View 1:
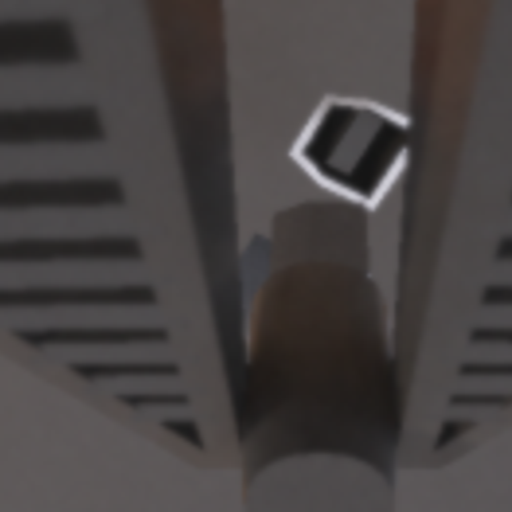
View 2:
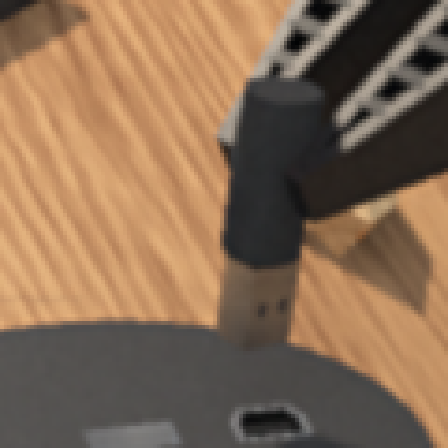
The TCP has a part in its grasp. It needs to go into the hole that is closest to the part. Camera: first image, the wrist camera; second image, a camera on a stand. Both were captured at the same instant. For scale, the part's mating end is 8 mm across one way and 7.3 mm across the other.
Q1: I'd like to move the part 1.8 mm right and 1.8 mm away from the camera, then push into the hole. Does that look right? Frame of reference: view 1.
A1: No. That move goes the wrong way. Tilt the part's tail end 4° left and 7° away from the camera, pivoting on its leading end. Turn it 28° clockwise, as seen from its tail end. Move the part 1.8 mm right and 1.8 mm toward the camera. Then guide it straight in.
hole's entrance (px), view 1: (354, 147)
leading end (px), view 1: (319, 243)
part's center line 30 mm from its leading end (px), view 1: (319, 469)
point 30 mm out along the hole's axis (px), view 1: (325, 370)
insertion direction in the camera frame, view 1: [0.09, -0.73, 0.67]
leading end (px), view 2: (248, 336)
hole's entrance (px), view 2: (268, 422)
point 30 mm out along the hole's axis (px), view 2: (265, 214)
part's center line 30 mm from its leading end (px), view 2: (278, 125)
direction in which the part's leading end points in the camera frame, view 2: [-0.11, 0.94, 0.33]
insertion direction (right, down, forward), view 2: [0.04, 0.94, 0.34]
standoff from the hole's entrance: 12.4 mm
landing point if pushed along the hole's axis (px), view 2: (250, 421)
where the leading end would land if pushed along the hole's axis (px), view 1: (331, 161)
